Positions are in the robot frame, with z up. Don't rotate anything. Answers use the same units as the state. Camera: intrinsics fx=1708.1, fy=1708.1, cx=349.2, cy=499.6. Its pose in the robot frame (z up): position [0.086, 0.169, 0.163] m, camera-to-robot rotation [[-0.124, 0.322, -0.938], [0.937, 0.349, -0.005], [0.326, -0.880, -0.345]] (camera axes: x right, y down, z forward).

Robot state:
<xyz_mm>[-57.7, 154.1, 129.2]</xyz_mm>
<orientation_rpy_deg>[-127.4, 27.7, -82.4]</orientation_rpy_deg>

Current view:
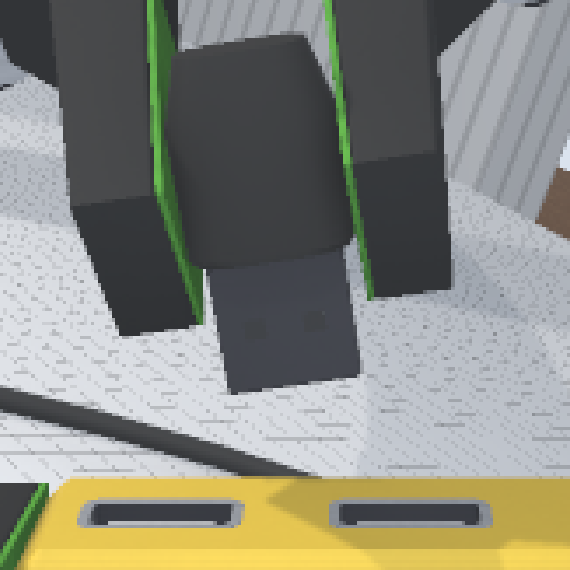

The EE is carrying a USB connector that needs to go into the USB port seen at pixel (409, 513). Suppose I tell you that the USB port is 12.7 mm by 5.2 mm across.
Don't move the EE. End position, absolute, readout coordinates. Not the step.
[-57.7, 154.1, 129.2]
